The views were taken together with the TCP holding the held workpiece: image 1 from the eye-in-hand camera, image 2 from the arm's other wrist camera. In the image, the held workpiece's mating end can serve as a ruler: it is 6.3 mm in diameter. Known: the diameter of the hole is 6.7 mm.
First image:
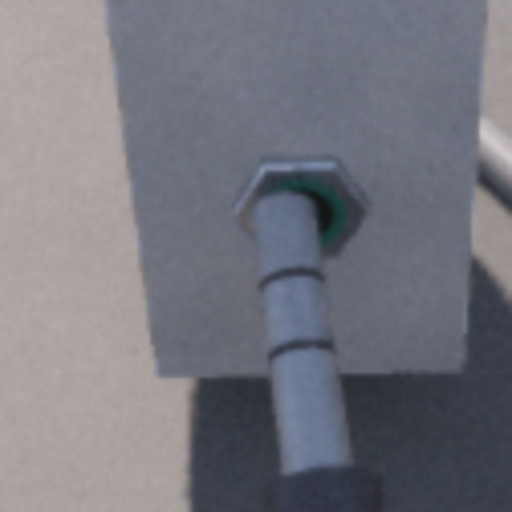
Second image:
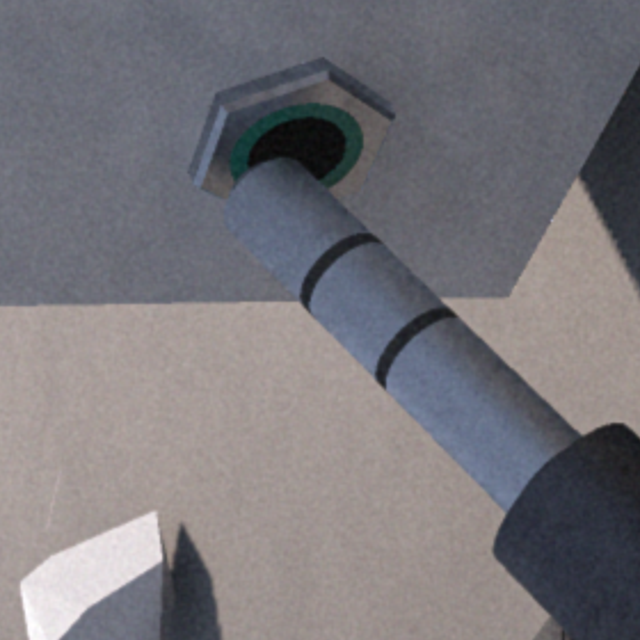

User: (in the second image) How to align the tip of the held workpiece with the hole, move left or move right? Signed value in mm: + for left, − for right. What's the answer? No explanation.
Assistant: -3
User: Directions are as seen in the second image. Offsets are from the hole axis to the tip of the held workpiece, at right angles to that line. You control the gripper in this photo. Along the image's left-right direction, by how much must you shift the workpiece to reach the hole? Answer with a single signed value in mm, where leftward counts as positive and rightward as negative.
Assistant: -3 mm
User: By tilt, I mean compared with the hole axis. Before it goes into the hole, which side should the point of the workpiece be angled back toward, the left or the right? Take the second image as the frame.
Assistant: It should be angled back toward the right.
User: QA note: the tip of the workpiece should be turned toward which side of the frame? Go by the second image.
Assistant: Right
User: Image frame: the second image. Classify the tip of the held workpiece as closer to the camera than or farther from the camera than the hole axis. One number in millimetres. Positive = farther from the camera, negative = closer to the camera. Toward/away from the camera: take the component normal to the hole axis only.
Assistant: 0
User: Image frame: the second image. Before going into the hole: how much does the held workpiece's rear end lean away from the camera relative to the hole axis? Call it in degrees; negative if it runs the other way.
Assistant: 4.7
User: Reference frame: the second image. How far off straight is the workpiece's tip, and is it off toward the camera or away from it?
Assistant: 4.7°, toward the camera
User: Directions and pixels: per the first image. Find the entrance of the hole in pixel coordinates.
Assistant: [301, 215]
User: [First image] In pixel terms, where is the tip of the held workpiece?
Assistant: [280, 203]
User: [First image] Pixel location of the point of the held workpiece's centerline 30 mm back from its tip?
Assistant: [321, 489]
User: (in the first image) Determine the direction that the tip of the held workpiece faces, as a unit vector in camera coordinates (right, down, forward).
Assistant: [-0.14, -0.90, 0.42]
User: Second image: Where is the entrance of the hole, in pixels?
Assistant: [297, 153]
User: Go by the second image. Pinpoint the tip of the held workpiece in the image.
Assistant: [256, 188]
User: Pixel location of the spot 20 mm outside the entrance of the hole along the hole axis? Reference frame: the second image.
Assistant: [390, 388]
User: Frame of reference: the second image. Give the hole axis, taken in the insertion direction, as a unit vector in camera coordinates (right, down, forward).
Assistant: [-0.39, -0.75, 0.54]
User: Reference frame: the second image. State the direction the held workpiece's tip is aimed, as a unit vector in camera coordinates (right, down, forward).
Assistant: [-0.69, -0.62, 0.38]
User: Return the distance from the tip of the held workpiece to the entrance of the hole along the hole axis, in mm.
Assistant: 1 mm
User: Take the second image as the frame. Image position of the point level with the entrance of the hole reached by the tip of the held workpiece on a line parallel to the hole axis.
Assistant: [250, 173]
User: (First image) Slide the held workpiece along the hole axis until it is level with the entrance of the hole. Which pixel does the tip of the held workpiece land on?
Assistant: [280, 194]
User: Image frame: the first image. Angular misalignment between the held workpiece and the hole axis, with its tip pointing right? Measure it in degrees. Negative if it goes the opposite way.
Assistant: -7.1
